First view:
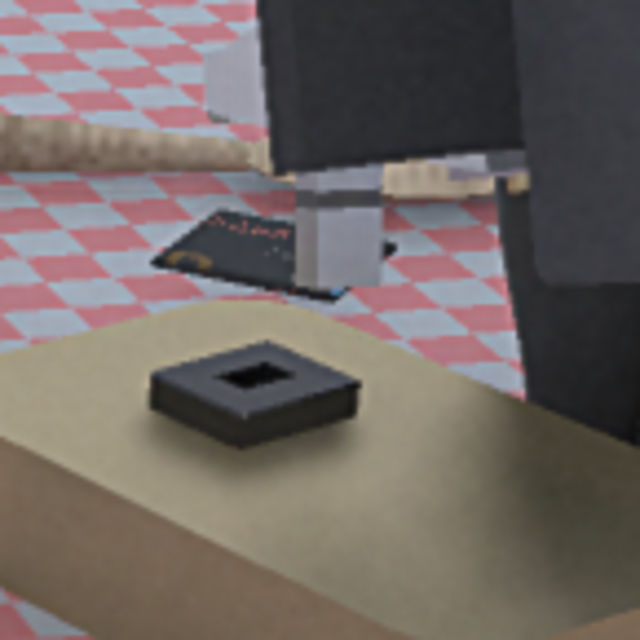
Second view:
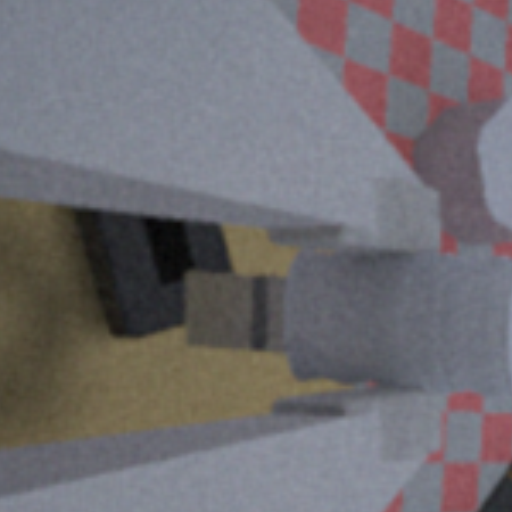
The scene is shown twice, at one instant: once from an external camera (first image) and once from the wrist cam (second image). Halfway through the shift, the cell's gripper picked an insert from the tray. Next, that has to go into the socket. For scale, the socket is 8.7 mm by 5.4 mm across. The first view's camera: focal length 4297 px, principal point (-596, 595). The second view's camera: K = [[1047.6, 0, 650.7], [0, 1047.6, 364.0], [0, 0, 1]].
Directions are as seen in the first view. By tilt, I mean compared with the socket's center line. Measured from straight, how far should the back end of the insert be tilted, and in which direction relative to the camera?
15°, toward the camera
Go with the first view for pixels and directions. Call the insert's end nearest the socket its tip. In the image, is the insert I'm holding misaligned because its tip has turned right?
Yes
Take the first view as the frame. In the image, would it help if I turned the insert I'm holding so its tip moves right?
No
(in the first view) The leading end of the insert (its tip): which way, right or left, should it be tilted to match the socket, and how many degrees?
Left, 5°
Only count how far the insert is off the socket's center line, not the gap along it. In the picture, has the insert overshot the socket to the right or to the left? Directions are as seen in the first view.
It has overshot to the right.
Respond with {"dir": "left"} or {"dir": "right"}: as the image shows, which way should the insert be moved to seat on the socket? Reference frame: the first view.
{"dir": "left"}
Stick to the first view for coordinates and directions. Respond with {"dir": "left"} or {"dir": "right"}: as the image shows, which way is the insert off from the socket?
{"dir": "right"}
